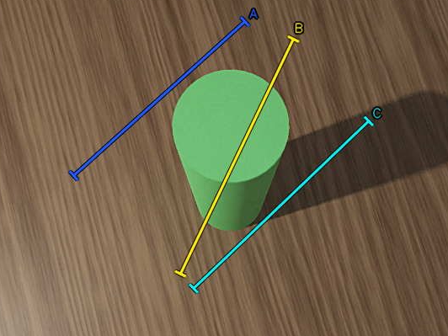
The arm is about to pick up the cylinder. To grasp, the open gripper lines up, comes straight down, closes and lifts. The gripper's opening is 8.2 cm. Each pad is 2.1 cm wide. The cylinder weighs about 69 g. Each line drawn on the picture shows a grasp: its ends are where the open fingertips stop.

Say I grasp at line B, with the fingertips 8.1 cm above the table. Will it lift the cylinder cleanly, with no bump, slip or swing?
Yes.
